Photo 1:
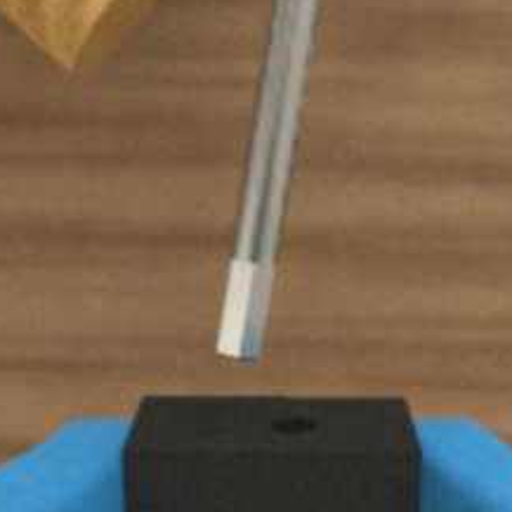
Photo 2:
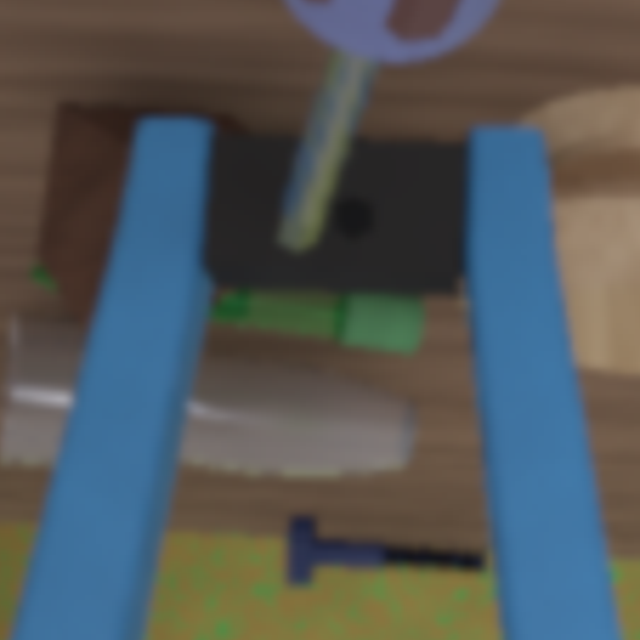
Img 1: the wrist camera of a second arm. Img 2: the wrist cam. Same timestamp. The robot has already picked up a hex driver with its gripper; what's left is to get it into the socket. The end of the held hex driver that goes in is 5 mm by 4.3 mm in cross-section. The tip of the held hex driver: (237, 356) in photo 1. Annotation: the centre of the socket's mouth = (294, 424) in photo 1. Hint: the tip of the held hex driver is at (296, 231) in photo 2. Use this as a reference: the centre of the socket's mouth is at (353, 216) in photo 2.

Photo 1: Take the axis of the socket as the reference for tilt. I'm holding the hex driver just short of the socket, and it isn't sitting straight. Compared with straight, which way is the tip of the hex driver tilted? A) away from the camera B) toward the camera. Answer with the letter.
B

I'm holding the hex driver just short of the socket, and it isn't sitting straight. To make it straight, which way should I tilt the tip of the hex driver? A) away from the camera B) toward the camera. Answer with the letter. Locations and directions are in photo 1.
A

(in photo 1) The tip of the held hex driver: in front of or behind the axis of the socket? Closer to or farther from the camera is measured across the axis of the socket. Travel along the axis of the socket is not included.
In front

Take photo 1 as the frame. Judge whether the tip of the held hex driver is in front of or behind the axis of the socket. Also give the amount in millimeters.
3.8 mm in front
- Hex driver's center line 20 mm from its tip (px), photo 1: (269, 162)
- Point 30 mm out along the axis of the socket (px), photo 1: (295, 146)
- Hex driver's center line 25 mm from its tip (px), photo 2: (320, 160)
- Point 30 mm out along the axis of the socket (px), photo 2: (338, 159)
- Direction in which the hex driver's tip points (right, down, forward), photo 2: [-0.17, 0.11, 0.98]
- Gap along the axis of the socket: 9.0 mm
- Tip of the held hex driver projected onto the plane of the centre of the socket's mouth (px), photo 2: (302, 246)
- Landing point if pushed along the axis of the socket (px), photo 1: (238, 437)
